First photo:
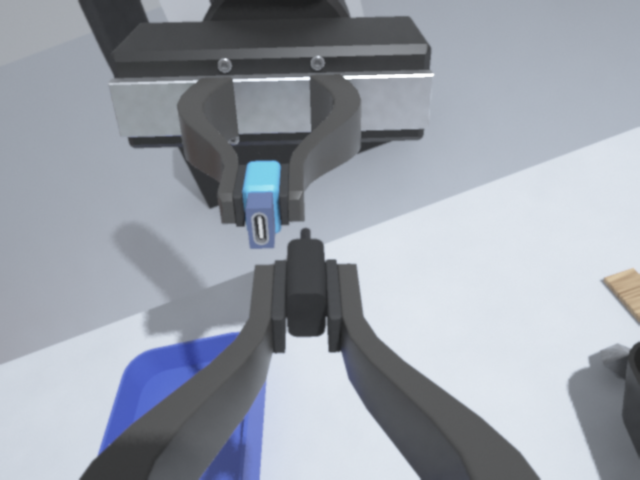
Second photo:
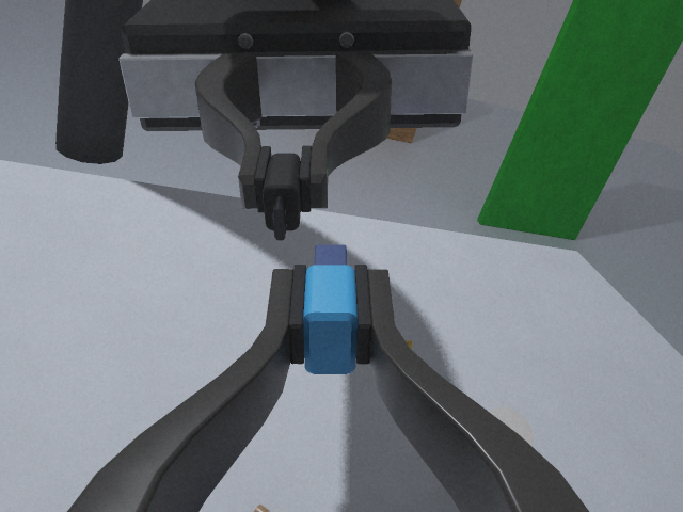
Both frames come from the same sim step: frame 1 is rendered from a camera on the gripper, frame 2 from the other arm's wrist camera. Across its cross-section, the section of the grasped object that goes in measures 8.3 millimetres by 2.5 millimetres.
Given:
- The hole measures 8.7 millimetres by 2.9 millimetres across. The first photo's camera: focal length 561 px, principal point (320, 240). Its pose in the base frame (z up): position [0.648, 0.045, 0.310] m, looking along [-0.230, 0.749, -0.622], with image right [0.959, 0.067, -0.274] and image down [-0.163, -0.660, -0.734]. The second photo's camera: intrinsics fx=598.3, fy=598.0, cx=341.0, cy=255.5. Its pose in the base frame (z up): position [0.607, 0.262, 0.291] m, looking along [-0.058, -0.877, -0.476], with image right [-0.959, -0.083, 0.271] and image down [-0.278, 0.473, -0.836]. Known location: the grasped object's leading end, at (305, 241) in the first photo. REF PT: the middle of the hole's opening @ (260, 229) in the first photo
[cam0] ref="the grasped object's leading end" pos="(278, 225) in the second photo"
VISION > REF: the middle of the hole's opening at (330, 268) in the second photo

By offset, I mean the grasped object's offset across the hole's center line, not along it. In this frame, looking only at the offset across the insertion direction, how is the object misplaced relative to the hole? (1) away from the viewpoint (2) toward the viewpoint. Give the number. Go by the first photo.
2
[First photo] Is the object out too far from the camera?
No
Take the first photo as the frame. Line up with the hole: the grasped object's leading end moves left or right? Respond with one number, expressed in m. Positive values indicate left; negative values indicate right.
0.0112
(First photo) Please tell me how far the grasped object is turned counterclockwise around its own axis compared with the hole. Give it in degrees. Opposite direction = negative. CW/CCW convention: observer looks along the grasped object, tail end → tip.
-1
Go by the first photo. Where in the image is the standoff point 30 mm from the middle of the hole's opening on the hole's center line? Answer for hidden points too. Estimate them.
(251, 306)
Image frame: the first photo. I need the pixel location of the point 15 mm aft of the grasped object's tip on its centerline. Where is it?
(306, 282)
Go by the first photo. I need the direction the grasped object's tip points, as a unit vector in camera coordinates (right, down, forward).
[-0.03, -0.57, 0.82]
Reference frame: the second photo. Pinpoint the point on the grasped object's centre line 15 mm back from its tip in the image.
(283, 193)
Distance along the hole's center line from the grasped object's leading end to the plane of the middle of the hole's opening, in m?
0.0114 m
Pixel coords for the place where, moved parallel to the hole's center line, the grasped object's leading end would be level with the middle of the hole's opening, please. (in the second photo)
(274, 255)
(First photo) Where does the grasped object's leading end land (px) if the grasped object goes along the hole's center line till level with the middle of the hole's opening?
(305, 216)
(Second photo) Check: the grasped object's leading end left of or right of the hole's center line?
left
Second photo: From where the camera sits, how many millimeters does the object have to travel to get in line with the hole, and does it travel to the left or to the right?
11.8 mm, to the right
